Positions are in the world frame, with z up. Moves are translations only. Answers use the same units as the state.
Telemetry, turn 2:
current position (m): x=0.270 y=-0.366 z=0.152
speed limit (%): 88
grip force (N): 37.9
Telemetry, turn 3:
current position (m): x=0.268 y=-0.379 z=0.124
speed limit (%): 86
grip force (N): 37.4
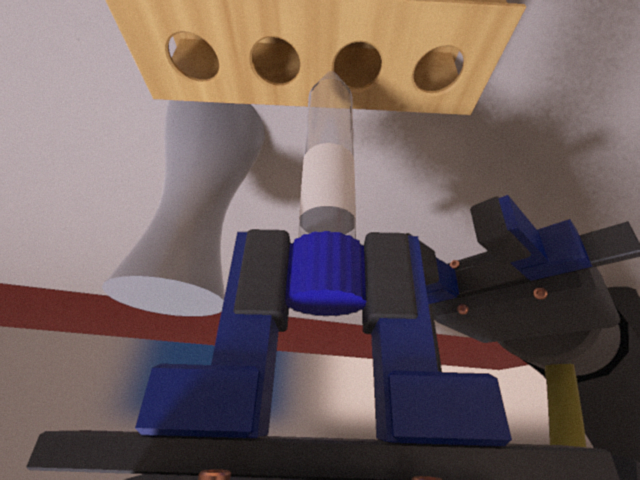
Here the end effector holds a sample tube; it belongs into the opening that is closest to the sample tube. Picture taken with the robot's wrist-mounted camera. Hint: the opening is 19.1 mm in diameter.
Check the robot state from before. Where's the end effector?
x=0.268 y=-0.379 z=0.124

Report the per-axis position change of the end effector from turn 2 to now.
x=-0.002 y=-0.013 z=-0.028

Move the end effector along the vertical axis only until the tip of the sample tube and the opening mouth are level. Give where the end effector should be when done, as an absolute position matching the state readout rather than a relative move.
x=0.268 y=-0.379 z=0.119

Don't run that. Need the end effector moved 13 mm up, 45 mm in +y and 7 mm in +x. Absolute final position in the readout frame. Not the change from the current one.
x=0.275 y=-0.334 z=0.137
